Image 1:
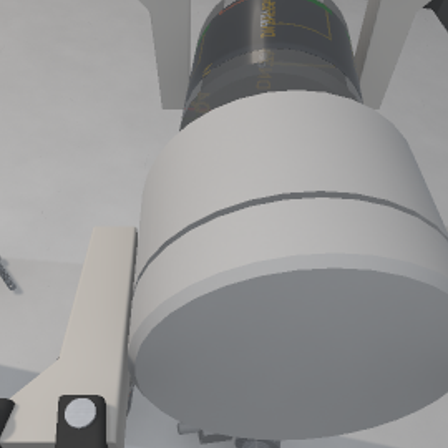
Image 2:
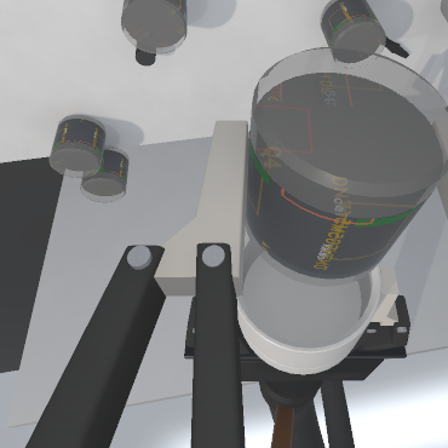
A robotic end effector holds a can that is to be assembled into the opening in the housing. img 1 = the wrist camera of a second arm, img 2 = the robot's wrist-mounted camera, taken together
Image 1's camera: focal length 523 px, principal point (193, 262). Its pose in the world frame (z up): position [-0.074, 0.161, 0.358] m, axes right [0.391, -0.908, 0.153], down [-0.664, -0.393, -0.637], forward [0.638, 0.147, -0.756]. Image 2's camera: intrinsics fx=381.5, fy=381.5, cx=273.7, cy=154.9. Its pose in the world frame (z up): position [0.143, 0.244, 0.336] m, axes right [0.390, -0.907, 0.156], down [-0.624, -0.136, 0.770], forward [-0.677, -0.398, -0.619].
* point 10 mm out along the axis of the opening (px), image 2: (307, 258)
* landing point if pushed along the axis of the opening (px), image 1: (282, 231)
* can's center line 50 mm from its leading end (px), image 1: (271, 61)
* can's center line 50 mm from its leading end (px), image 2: (353, 114)
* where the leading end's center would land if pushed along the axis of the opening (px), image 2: (310, 253)

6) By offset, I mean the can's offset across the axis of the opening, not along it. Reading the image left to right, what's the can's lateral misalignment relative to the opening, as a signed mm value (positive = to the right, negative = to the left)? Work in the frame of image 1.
+0.7 mm

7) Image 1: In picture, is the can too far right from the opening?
Yes
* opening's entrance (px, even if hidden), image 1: (276, 210)

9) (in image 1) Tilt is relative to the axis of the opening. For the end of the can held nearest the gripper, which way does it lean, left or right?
right
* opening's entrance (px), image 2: (305, 269)
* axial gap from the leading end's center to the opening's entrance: 29.5 mm
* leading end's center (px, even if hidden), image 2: (316, 216)

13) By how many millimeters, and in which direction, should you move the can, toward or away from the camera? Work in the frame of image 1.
7.2 mm toward the camera
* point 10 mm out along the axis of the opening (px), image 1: (271, 181)
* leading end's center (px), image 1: (270, 153)

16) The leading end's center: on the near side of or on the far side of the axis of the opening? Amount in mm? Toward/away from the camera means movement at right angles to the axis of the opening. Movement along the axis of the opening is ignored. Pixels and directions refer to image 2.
far side, 7.2 mm

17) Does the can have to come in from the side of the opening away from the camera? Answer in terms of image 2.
Yes
